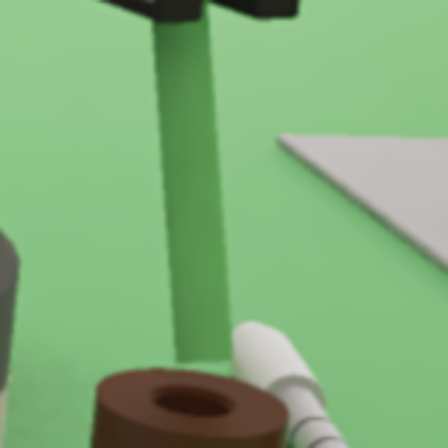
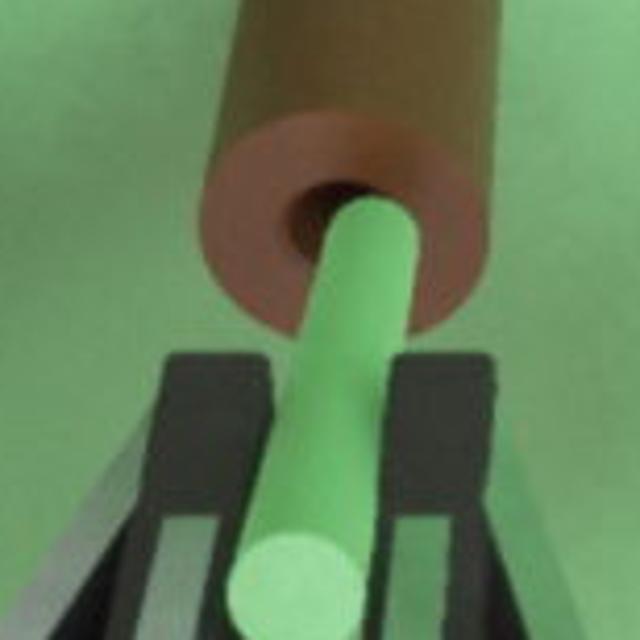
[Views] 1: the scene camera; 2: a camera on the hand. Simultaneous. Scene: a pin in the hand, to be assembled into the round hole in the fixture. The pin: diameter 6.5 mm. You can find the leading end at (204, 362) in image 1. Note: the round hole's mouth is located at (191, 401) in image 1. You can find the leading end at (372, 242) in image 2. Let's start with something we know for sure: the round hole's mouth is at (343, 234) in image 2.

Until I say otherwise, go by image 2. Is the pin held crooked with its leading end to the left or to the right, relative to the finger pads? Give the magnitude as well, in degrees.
1° left
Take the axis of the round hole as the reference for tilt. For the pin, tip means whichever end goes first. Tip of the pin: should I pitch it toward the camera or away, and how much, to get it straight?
Toward, 21°
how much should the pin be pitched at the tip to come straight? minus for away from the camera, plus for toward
+21°
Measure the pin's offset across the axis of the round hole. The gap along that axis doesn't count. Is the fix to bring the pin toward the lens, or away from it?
Away from the lens, 2.3 mm.
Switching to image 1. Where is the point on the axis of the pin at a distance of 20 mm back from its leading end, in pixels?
(192, 186)
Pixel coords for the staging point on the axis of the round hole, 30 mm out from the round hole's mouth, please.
(223, 144)
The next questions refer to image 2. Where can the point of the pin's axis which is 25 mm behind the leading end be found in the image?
(350, 343)
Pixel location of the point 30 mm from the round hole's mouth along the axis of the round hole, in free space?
(309, 505)
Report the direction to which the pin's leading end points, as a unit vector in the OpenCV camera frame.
[-0.02, -0.28, 0.96]
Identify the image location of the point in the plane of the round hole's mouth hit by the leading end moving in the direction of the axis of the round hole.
(376, 212)
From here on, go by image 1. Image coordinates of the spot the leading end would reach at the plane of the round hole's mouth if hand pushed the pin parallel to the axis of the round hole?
(201, 393)
